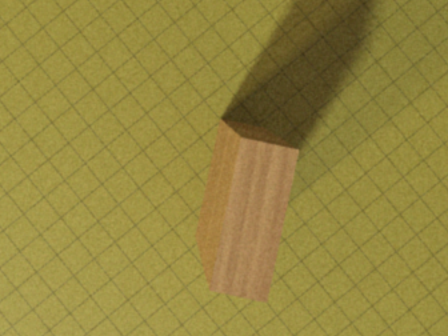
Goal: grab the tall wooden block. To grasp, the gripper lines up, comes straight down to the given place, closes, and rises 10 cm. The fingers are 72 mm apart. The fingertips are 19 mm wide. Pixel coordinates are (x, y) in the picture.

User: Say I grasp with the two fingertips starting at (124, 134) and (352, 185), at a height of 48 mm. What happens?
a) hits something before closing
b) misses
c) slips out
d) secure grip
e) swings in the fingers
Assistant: d
